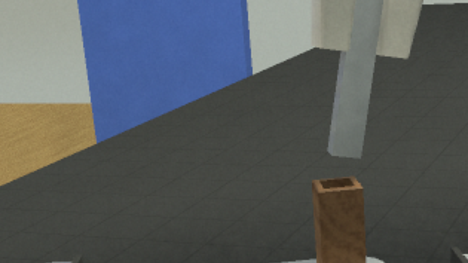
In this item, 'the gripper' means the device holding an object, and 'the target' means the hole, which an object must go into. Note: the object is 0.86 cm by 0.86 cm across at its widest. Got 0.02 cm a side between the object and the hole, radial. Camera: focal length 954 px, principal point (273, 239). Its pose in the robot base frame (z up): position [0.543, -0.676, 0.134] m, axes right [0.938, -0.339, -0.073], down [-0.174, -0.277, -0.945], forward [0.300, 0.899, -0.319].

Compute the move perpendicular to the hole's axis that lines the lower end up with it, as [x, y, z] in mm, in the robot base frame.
[-4.2, -3.5, 0.0]

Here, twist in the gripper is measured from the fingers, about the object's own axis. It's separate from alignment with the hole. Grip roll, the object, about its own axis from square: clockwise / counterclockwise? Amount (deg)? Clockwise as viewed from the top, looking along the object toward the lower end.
0.0°

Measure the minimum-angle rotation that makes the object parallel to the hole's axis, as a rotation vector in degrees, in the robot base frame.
[2, -12, 0]

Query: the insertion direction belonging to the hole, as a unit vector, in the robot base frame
[0.00, 0.00, -1.00]

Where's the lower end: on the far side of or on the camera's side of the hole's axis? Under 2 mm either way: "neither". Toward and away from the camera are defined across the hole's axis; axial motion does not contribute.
Far side

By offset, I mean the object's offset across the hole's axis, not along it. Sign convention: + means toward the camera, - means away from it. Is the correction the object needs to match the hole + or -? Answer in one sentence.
The correction is +.

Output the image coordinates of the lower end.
(343, 154)

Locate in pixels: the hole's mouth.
(336, 183)

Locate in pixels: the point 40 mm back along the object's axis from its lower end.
(363, 16)

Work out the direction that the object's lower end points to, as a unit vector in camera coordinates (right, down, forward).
[-0.12, 0.97, 0.22]

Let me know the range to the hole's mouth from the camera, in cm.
27.9 cm

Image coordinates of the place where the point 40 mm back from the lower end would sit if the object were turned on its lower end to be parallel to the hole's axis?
(336, 16)

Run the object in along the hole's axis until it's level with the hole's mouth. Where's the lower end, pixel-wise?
(345, 178)

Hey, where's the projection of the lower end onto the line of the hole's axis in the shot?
(335, 159)

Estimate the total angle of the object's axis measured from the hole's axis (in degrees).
12.4°
